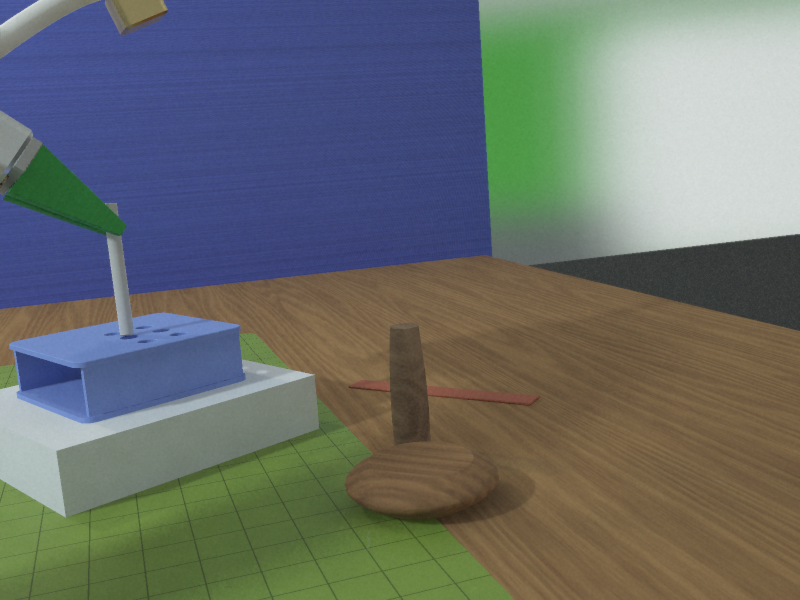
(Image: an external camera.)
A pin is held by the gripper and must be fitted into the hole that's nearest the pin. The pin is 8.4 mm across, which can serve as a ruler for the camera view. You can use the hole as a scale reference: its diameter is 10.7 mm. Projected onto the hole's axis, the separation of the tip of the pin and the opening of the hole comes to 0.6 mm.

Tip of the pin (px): (127, 334)
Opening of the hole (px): (129, 337)
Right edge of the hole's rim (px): (138, 336)
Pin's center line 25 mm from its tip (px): (121, 294)
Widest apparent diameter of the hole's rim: 18 px
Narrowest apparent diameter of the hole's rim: 3 px
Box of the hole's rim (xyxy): [120, 335, 138, 339]
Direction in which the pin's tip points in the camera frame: [0.12, 0.99, 0.05]
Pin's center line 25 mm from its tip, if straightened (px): (122, 294)
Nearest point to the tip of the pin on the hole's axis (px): (129, 336)
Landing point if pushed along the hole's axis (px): (127, 335)
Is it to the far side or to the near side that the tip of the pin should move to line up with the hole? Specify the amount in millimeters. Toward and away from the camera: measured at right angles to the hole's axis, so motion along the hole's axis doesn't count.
Can't tell exactly from this view: probably between 8 mm to the near side and 7 mm to the far side. I'd look again from closer, or from another side.
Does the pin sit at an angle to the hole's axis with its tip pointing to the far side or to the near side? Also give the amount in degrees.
7 degrees to the near side
